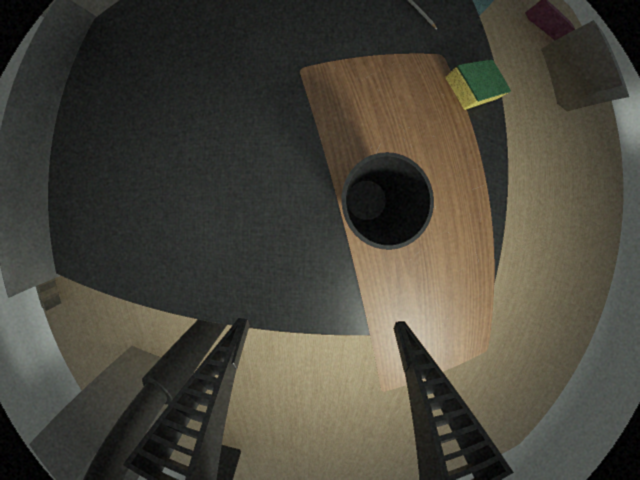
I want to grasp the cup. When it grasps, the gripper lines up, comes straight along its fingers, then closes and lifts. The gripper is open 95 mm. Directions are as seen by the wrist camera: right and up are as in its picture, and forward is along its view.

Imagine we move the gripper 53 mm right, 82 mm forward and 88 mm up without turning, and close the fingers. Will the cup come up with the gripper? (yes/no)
yes

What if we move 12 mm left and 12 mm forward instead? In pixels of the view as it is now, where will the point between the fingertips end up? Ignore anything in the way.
(303, 319)

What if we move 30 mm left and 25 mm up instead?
(273, 288)

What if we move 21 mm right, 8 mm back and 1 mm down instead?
(357, 331)

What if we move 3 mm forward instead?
(321, 325)
